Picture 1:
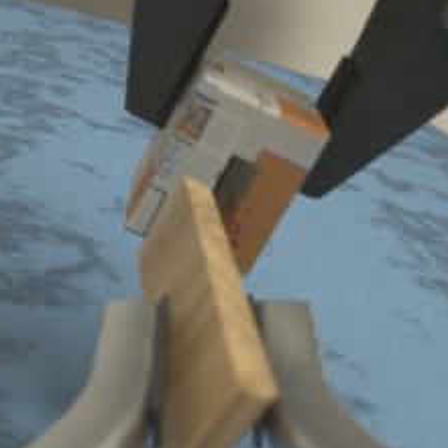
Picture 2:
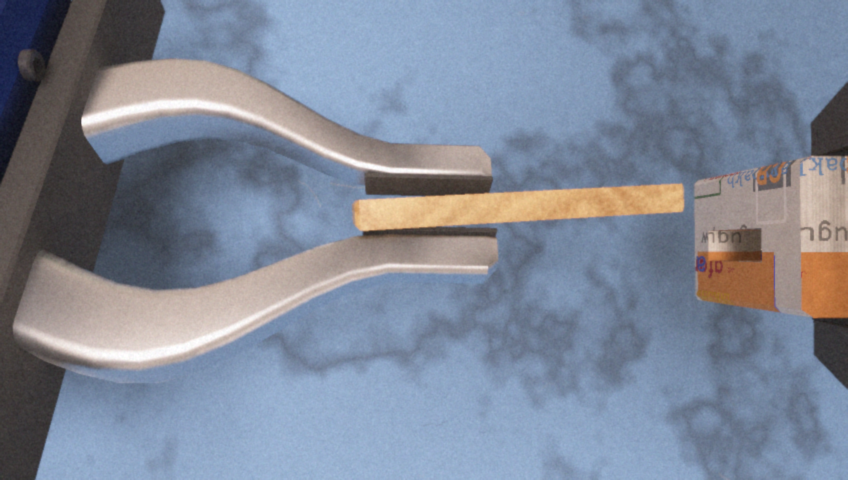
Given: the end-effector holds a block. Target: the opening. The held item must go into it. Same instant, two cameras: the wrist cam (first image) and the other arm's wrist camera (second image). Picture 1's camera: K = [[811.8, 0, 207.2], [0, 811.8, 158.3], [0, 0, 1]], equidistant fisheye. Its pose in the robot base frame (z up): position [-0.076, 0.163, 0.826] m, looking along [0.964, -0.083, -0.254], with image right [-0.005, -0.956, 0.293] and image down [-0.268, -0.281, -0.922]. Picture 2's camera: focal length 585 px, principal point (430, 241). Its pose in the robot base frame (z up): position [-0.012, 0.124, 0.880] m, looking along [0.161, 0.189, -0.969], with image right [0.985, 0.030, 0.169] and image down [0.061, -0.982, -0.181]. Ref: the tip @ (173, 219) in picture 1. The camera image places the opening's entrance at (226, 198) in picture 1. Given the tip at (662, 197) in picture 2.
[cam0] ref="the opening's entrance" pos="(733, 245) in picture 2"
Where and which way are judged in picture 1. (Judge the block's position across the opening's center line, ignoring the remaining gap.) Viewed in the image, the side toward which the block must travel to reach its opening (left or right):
Right
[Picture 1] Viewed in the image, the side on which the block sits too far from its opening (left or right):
Left
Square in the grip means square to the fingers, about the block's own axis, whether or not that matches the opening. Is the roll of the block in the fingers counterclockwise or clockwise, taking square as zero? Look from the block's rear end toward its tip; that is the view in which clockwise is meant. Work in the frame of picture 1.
Clockwise
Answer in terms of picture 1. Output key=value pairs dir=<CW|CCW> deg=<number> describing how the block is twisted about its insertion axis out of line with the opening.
dir=CW deg=5
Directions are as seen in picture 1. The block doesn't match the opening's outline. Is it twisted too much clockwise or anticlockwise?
clockwise
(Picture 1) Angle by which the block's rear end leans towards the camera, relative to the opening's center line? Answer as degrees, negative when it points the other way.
+1
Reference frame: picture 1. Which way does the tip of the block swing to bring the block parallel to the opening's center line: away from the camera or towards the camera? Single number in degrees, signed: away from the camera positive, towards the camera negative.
-1
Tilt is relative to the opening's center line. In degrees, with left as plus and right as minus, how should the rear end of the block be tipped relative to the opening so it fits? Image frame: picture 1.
+5°
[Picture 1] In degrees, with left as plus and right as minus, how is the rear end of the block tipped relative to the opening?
-5°
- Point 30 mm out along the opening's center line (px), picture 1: (236, 280)
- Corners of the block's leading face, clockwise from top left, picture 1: (185, 180), (204, 189), (161, 256), (143, 247)
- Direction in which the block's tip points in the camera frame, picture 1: [-0.11, -0.32, 0.94]
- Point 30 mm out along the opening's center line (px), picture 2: (576, 246)
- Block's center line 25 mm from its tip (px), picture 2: (535, 204)
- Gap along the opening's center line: 12.3 mm
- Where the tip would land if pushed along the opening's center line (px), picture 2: (724, 198)
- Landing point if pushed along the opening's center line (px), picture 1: (174, 189)
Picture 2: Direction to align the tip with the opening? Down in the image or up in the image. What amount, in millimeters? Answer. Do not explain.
9.0 mm down
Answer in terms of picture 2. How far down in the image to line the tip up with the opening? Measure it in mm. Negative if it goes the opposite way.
+9.0
